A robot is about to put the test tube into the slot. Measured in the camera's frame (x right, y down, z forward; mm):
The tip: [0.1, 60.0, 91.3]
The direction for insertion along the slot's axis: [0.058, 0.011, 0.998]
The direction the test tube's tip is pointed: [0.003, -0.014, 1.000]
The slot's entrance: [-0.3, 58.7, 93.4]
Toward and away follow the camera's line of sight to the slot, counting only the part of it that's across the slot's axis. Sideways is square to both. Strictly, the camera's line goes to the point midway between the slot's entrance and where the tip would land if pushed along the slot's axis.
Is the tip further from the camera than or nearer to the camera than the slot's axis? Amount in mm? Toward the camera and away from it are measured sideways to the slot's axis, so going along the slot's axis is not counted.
1.2 mm further

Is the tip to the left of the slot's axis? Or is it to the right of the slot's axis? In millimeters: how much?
0.7 mm right

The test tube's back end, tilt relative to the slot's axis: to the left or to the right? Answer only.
Right

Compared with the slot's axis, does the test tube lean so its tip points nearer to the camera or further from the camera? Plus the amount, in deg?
1 deg nearer
